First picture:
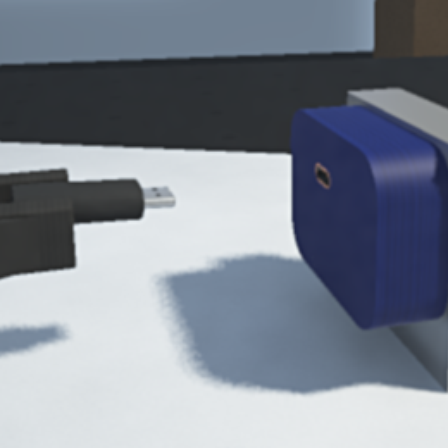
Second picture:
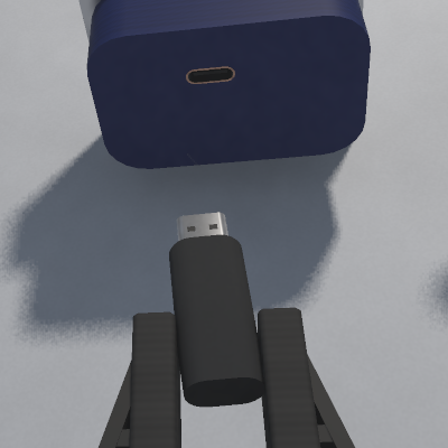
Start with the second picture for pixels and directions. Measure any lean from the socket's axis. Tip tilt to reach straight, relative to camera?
3.7° toward the camera.

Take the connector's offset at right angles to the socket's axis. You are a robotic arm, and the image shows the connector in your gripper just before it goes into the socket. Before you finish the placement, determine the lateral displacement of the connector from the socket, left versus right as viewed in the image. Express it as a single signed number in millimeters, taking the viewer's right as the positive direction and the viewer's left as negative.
-3 mm

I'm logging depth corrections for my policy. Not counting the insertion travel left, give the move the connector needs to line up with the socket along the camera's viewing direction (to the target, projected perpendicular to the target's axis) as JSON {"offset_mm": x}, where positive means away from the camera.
{"offset_mm": -3}

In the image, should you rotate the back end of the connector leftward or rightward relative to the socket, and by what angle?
Leftward, 3.9°

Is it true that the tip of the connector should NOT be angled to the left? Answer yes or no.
yes

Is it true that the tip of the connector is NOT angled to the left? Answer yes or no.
no
